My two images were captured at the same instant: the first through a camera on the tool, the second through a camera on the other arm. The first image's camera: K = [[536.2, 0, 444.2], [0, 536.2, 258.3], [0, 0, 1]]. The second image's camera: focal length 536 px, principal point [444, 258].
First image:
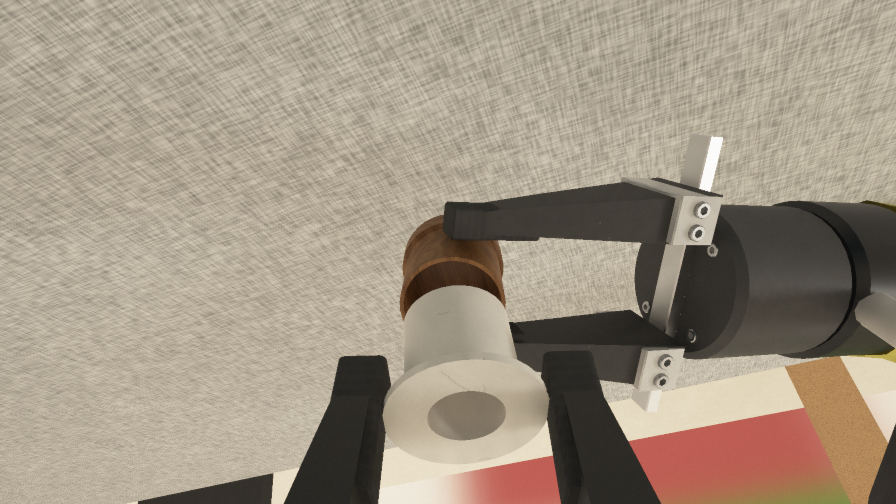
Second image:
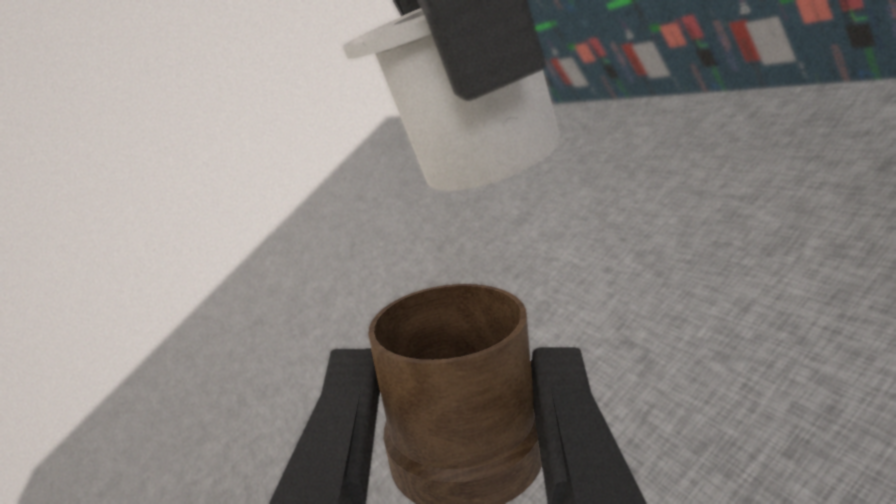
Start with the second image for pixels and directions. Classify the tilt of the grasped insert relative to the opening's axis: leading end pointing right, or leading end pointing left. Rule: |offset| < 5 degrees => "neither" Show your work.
Leading end at [491, 156]
10 mm back along its center line: [474, 106]
If it were straight, that would be at [486, 102]
The difference has a component of 12.3 px left
At about 5.55 px/mm, that's 12.3 / 5.55 = 2.2 mm
Its tail end leans asin(2.2 / 10) = 13° that way, so its leading end points right
So: right
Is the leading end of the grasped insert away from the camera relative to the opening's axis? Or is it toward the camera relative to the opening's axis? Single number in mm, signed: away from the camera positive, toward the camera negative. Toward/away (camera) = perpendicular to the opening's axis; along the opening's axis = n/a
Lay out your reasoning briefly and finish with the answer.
The second image: leading end at [491, 156], opening at [446, 318]
The first image: leading end at [455, 325], opening at [452, 305]
Let g be the gap along the axis, d the offset away from the second image's camera, and s the offset to the right in the second image
s ≈ 12.7 mm
In the second image it looks 28.7 mm out along the axis: 0.88 g + 0.47 d - 0.03 s = 28.7
In the first image it looks 0.8 mm across the axis (right is positive): -1.0 d + 0.07 s = 0.8
Solving: g = 33.0 mm, d = 0.1 mm
So: 0.1
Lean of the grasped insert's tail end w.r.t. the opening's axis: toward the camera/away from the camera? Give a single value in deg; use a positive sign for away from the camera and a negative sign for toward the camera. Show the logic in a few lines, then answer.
Leading end at [491, 156]
10 mm back along its center line: [474, 106]
If it were straight, that would be at [486, 102]
The difference has a component of 0.7 px toward the camera
At about 0.72 px/mm, that's 0.7 / 0.72 = 1.0 mm
Its tail end leans asin(1.0 / 10) = 6° that way, so its leading end points away from the camera
So: -6
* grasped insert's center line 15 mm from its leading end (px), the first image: [461, 371]
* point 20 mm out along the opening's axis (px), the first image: [452, 339]
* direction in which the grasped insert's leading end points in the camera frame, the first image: [-0.07, -0.60, 0.79]
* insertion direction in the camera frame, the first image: [0.02, -0.41, 0.91]
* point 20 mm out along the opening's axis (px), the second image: [434, 230]
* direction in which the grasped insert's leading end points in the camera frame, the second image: [0.34, 0.82, 0.45]
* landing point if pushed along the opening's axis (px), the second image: [506, 311]
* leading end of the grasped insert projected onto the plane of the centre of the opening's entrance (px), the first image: [455, 269]
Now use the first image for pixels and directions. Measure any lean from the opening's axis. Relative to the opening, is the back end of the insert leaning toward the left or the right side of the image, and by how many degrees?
Toward the right side, 5 degrees
